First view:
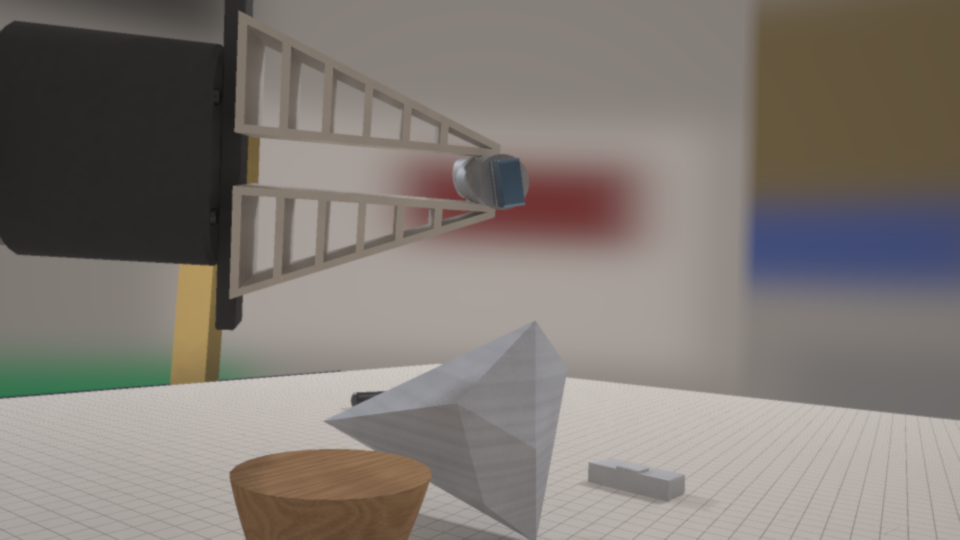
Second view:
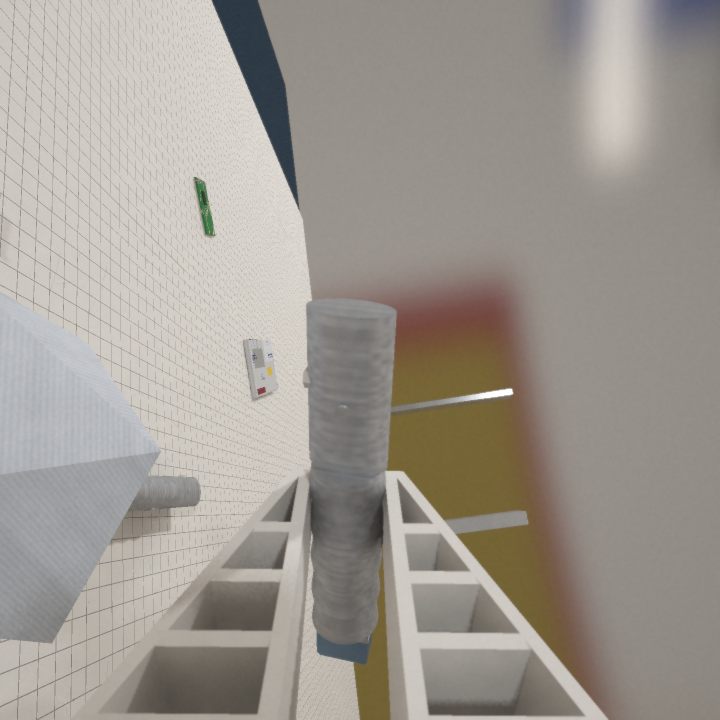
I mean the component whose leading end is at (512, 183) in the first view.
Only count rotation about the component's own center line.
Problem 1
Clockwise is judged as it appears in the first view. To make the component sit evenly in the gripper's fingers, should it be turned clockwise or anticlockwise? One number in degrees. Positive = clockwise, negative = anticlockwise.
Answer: +13

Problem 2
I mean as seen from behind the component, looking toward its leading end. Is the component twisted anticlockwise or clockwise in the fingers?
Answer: Clockwise
